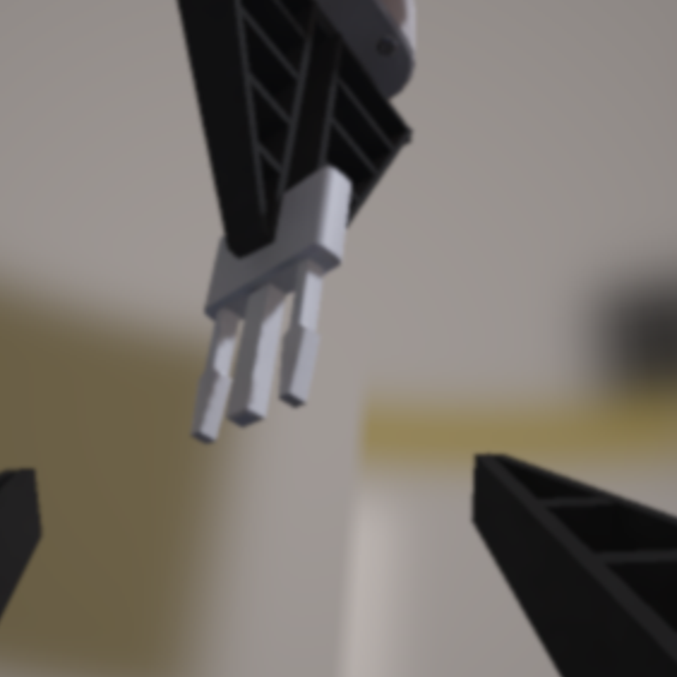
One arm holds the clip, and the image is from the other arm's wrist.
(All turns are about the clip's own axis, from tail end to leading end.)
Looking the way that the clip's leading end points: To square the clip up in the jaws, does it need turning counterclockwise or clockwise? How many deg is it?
9° counterclockwise

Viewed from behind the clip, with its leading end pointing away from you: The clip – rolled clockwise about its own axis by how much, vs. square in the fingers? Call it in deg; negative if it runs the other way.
9

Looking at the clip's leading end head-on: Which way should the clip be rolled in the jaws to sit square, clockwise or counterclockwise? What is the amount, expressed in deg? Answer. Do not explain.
9° clockwise

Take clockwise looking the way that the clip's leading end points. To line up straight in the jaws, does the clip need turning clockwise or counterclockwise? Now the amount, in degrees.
9° counterclockwise

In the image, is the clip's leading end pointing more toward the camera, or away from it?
Toward
